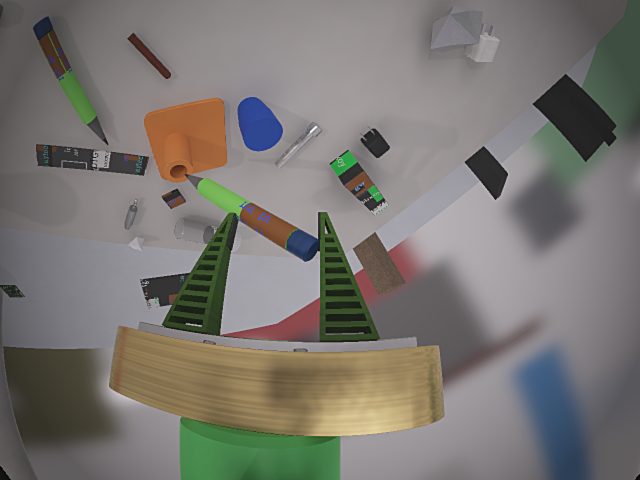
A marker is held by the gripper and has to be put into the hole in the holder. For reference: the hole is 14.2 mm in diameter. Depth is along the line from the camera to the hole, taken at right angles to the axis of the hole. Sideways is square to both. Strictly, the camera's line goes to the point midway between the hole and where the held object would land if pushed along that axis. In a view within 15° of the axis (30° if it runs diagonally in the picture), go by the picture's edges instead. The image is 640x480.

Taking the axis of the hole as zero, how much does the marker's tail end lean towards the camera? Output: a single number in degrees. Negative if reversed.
20
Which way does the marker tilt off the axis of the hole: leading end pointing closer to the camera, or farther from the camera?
Farther
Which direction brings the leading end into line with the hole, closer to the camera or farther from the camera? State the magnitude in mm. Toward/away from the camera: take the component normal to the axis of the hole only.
2.5 mm farther
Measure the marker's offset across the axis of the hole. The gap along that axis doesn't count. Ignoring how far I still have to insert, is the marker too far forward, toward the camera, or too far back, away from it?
It's too far forward.
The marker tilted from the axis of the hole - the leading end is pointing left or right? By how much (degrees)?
25° left
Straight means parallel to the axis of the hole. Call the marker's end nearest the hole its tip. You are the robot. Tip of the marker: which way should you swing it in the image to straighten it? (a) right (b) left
a
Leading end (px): [185, 174]
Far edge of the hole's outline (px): [179, 178]
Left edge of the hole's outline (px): [169, 173]
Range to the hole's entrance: 20.1 cm
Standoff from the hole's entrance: 7.0 mm
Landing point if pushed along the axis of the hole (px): [184, 168]
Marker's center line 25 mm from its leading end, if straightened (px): [188, 199]
